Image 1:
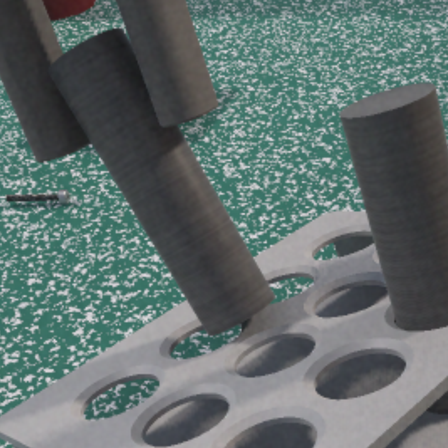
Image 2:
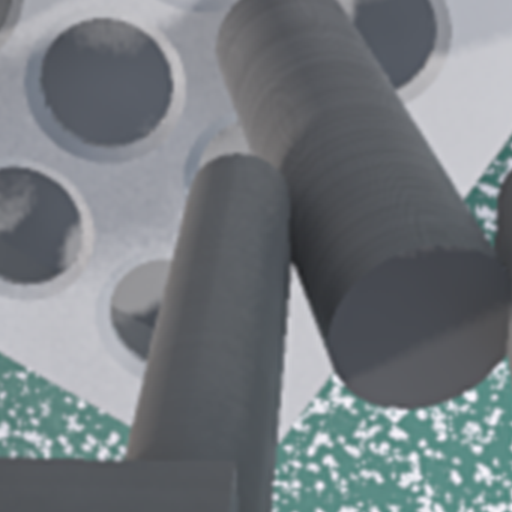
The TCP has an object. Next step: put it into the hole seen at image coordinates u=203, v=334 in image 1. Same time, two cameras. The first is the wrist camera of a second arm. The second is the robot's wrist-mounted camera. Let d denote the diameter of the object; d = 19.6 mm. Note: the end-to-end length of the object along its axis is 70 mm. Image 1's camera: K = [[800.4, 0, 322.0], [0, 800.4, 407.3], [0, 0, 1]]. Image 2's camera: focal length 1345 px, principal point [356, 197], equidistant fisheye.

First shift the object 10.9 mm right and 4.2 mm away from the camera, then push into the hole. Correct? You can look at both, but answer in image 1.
No. That move goes the wrong way. Tilt the object's back end 9° right and 13° towards the camera, pivoting on its tip. Shift the object 10.9 mm left and 4.2 mm away from the camera. Then slide it straight in.
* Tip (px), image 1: [241, 315]
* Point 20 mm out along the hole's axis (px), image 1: [174, 264]
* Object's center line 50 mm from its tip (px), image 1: [133, 131]
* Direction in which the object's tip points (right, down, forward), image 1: [0.48, 0.83, 0.30]
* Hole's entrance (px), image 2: [367, 33]
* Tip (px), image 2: [284, 45]
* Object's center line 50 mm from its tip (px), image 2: [374, 226]
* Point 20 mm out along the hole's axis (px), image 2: [368, 75]
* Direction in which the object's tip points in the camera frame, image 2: [-0.24, -0.49, 0.84]
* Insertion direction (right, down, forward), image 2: [0.00, -0.39, 0.92]
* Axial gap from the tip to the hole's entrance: 2.9 mm
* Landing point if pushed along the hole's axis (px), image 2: [285, 39]
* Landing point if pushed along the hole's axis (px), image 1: [245, 325]

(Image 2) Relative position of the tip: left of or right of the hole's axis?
Left

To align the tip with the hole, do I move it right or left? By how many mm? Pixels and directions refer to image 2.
Right, 11.5 mm

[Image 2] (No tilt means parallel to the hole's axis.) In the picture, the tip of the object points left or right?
left

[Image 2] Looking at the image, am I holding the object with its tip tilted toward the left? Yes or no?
Yes
